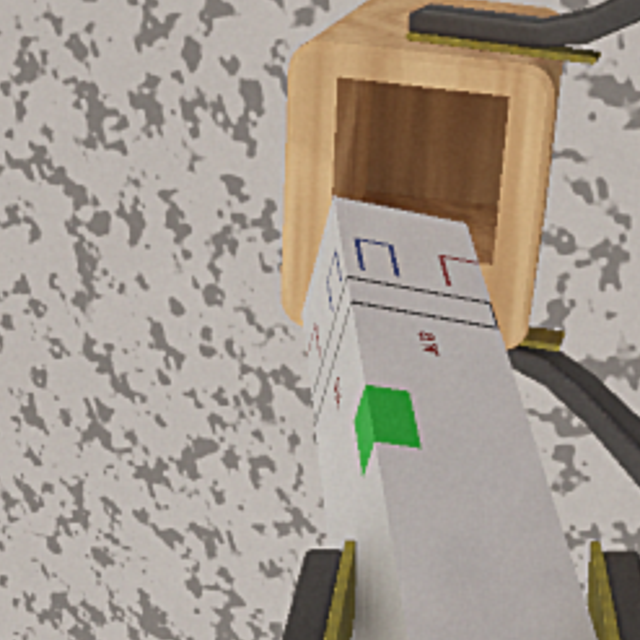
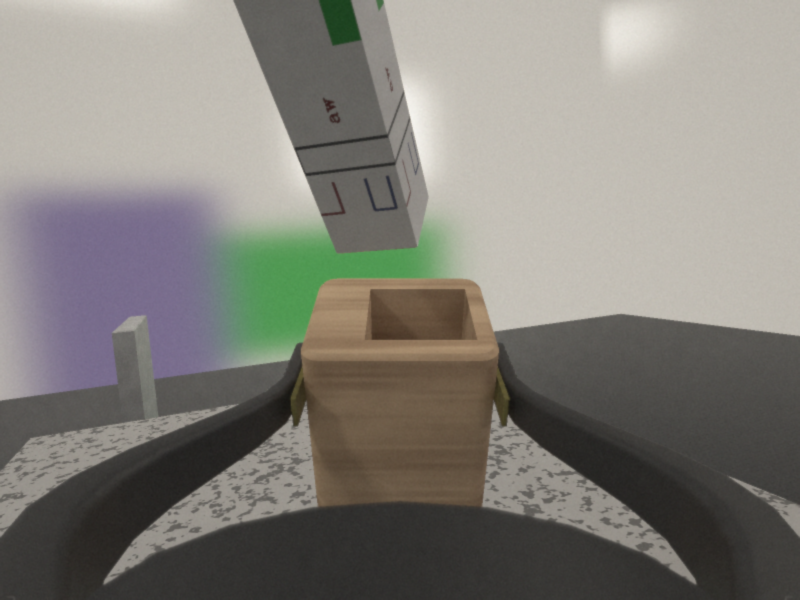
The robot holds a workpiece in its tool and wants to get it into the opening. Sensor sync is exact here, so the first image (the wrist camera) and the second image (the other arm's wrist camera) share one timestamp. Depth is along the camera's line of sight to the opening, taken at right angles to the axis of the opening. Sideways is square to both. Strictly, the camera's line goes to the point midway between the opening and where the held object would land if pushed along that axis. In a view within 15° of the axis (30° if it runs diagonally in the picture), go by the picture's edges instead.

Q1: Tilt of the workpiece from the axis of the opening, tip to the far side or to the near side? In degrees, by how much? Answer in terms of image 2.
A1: Far side, 16°
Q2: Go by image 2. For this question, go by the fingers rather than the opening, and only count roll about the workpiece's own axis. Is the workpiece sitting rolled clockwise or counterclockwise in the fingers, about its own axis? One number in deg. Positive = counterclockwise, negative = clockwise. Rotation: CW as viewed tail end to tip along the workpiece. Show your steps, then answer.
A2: Across its tip, its midline runs from (350, 230) to (420, 223)
Square in the fingers, that would run from (349, 236) to (420, 217)
So it's rolled about 17° clockwise
Final answer: -17
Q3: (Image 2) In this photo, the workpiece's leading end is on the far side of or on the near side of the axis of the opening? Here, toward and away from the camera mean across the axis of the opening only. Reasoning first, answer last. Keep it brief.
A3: Image 2: tip at (385, 227), opening at (419, 312)
Image 1: tip at (382, 266), opening at (417, 173)
Let g be the gap along the axis, d the offset away from image 2's camera, and s the offset to the right in image 2
s ≈ -7.4 mm
In image 2 it looks 17.4 mm out along the axis: 0.87 g + 0.49 d + 0.02 s = 17.4
In image 1 it looks 1.7 mm across the axis (right is positive): -0.91 d - 0.41 s = 1.7
Solving: g = 19.3 mm, d = 1.5 mm
Final answer: Far side
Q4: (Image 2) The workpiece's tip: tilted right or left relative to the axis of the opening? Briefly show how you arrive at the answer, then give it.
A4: Tip at (385, 227)
30 mm back along its center line: (340, 84)
If it were straight, that would be at (382, 68)
The difference has a component of 39.5 px left
At about 5.76 px/mm, that's 39.5 / 5.76 = 6.9 mm
Its tail end leans asin(6.9 / 30) = 13° that way, so its tip points right
Final answer: Right
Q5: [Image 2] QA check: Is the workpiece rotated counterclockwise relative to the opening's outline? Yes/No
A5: No
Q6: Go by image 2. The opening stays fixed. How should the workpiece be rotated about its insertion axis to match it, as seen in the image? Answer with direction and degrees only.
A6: counterclockwise 12 degrees
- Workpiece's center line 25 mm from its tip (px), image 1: (407, 384)
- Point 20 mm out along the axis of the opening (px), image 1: (396, 210)
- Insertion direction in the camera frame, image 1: [0.08, -0.42, 0.90]
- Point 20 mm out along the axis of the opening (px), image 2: (420, 226)
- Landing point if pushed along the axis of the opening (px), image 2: (386, 309)
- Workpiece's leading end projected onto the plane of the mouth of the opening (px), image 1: (402, 225)
